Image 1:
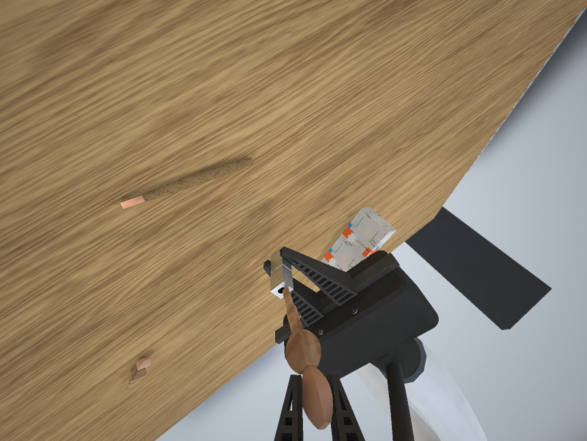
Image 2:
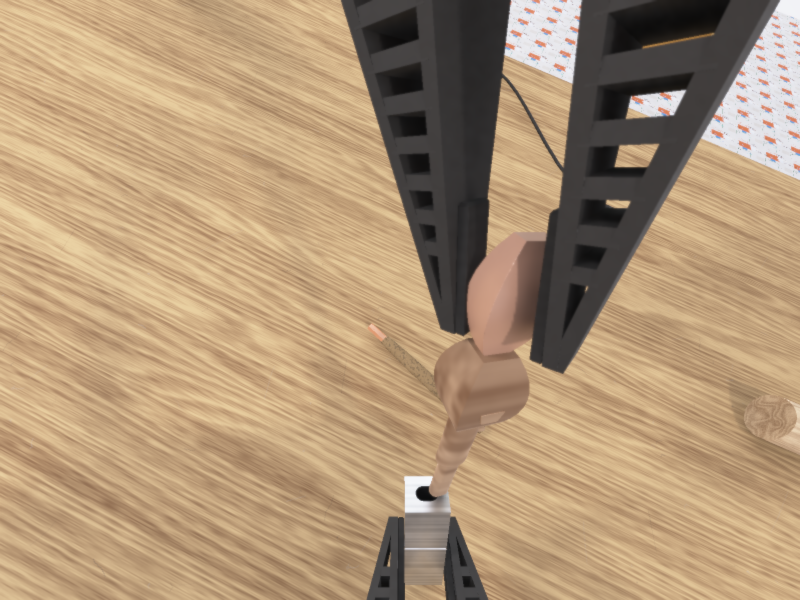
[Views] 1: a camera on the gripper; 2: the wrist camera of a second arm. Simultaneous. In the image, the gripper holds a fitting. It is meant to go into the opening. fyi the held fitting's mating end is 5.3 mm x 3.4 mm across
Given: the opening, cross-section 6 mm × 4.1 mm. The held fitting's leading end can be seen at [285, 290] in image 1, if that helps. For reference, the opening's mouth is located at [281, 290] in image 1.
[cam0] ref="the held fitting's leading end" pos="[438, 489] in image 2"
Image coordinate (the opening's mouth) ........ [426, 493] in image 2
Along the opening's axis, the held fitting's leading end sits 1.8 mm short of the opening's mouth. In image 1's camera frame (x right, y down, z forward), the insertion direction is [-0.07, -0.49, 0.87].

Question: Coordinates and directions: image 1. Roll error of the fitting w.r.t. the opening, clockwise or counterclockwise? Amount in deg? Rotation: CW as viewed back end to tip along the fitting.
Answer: Counterclockwise, 18 degrees
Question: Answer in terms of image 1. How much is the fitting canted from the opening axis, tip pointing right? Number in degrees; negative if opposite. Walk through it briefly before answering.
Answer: Tip at [285, 290]
50 mm back along its center line: [307, 367]
If it were straight, that would be at [290, 370]
The difference has a component of 18.1 px right
At about 2.16 px/mm, that's 18.1 / 2.16 = 8.4 mm
Its back end leans asin(8.4 / 50) = 10° that way, so its tip points left
So: -10
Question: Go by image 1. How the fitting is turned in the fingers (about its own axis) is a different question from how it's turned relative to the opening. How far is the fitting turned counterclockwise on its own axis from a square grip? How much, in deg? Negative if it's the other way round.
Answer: -31
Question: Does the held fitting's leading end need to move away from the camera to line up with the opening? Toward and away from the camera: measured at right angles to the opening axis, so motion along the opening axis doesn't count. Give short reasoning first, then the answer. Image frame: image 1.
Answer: Image 1: tip at [285, 290], opening at [281, 290]
Image 2: tip at [438, 489], opening at [426, 493]
Let g be the gap along the axis, d the offset away from image 1's camera, and s the offset to the right in image 1
s ≈ 2.3 mm
In image 1 it looks -0.1 mm out along the axis: 0.71 g + 0.7 d - 0.01 s = -0.1
In image 2 it looks 1.3 mm out along the axis: 0.53 g - 0.7 d - 0.48 s = 1.3
Solving: g = 1.9 mm, d = -2.0 mm
So: Yes
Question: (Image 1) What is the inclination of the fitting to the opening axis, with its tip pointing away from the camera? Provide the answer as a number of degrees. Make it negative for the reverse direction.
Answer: 0
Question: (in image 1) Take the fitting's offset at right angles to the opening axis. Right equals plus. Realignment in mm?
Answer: -2.3 mm
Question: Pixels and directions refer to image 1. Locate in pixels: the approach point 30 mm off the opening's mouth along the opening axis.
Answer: [283, 331]
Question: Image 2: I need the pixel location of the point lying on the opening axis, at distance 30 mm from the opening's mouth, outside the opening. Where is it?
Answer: [431, 412]
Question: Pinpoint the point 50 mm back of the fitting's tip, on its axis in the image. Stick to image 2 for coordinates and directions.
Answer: [491, 352]
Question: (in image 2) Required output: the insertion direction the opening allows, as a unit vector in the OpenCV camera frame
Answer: [0.00, 0.88, 0.47]
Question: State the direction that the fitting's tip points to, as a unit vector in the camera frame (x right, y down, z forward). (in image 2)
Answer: [-0.12, 0.82, 0.56]
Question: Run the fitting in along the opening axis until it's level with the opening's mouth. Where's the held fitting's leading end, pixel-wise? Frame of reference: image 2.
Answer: [437, 493]
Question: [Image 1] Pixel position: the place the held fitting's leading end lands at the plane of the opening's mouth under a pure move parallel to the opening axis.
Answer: [285, 288]
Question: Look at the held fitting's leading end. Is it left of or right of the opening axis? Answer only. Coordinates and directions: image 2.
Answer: Right
